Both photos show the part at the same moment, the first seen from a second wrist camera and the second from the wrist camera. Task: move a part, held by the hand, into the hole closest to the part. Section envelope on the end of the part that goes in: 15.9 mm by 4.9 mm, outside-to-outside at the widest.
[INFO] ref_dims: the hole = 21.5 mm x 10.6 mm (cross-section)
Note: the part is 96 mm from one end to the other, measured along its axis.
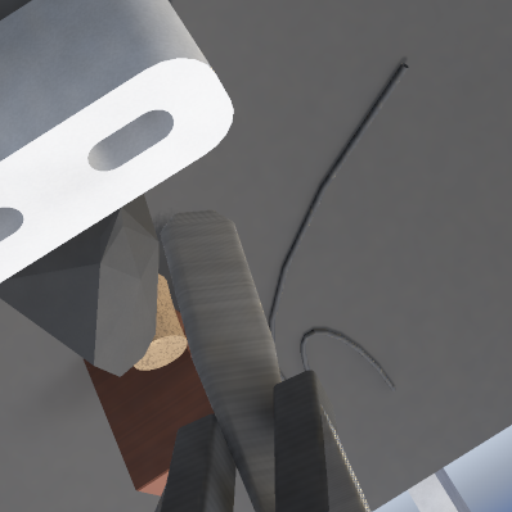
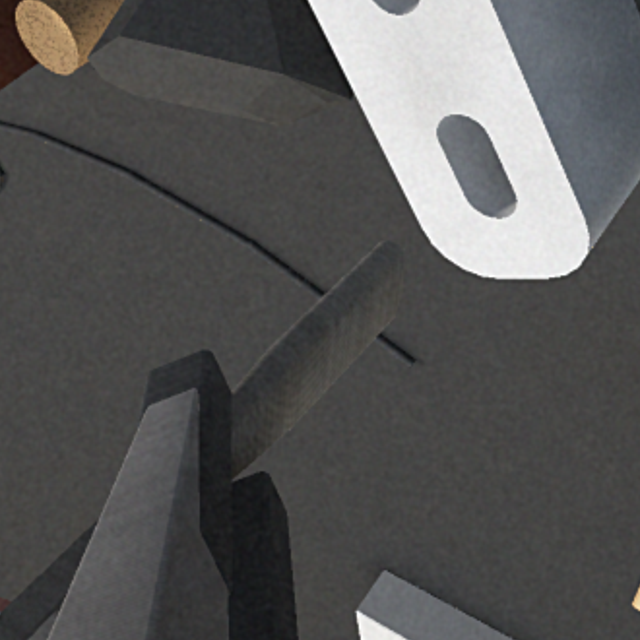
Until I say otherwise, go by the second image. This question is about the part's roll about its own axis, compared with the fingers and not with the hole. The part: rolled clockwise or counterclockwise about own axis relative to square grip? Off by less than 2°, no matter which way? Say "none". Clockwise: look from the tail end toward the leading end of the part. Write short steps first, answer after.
Across its leading end, its midline runs from [389, 266] to [406, 273]
Square in the fingers, that would run from [390, 270] to [405, 269]
So it's rolled about 31° clockwise
So: clockwise
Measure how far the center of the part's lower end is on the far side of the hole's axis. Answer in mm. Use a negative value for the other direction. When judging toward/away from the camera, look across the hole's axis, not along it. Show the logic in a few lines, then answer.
The second image: leading end at [397, 270], hole at [476, 167]
The first image: leading end at [193, 216], hole at [131, 141]
Let g be the gap along the axis, d the offset away from the second image's camera, and s the offset to the right in the second image
s ≈ 1.1 mm
In the second image it looks 20.7 mm out along the axis: 0.72 g + 0.7 d = 20.7
In the first image it looks 4.3 mm across the axis (right is positive): 0.67 d + 0.74 s = 4.3
Solving: g = 23.7 mm, d = 5.2 mm
So: 5.2
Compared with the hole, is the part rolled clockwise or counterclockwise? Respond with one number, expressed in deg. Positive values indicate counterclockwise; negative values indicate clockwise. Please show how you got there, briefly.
Across its leading end, its midline runs from [389, 266] to [406, 273]
Matched to the hole, that would run from [390, 270] to [405, 269]
So it's rolled about 30° clockwise
So: -30
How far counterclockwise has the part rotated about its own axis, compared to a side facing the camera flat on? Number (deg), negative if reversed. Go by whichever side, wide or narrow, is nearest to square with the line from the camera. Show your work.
Across its leading end, its midline runs from [389, 266] to [406, 273]
Square to the camera, that would run from [391, 263] to [404, 276]
So it's rolled about 28° counterclockwise
So: 28
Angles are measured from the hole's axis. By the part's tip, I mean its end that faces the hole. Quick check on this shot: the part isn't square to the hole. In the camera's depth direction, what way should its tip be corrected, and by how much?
Toward the camera, 11°
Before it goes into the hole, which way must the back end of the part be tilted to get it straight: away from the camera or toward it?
The back end must be tilted 11° away from the camera.
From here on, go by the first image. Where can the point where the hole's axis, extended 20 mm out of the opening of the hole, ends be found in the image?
[164, 204]
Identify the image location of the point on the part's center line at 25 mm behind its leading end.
[221, 309]
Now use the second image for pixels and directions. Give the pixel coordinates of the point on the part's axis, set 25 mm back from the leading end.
[318, 350]
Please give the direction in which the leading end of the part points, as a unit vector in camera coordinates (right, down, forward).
[0.58, -0.45, 0.69]
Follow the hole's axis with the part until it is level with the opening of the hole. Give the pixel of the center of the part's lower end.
[468, 187]
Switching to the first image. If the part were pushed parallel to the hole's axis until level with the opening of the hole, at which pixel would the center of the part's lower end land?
[152, 140]
